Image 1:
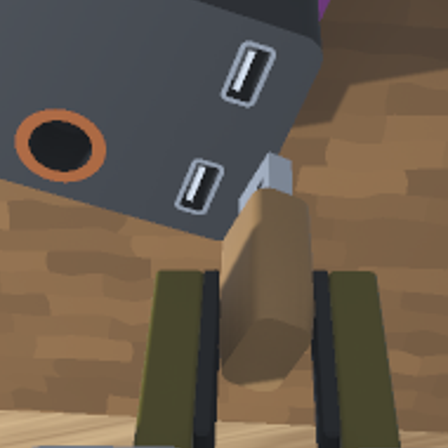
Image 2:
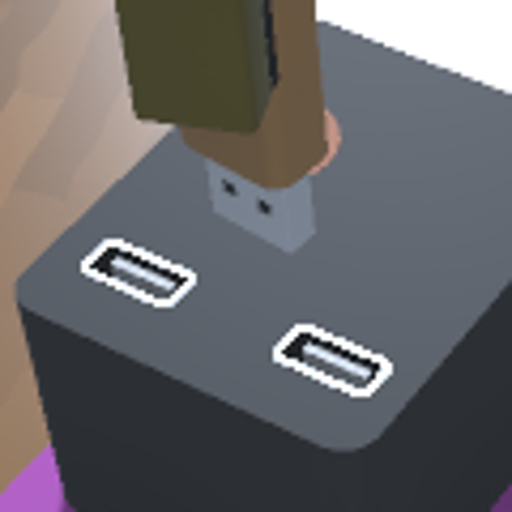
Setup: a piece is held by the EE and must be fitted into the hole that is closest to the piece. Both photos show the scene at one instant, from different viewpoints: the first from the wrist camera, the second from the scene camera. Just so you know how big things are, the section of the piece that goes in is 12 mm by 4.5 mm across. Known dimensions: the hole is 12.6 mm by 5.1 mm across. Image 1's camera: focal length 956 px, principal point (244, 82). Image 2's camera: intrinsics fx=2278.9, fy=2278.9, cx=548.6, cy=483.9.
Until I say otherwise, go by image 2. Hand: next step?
Roll the piece 5.9° counterclockwise, as seen from its back end. Move the piece 6.3 mm right and 1.6 mm away from the camera. Then push it straight in.
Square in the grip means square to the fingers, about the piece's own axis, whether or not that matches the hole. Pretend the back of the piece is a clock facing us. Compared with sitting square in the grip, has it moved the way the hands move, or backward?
It has moved the way the hands move, 26.0°.
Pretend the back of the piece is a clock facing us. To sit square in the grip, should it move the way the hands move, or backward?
It should move backward, 26.0°.
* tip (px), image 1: (265, 180)
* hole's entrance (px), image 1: (248, 74)
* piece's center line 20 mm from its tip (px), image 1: (265, 258)
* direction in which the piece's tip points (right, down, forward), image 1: [0.01, -0.54, 0.84]
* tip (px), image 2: (264, 223)
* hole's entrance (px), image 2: (332, 360)
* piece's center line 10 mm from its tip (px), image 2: (256, 159)
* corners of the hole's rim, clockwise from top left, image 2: (302, 329), (385, 366), (363, 392), (279, 354)
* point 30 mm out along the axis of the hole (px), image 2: (315, 183)
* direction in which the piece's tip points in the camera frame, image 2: [-0.01, 0.63, 0.77]
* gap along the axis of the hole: 26.0 mm
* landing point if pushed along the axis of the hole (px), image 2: (282, 374)
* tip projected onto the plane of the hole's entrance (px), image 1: (266, 98)
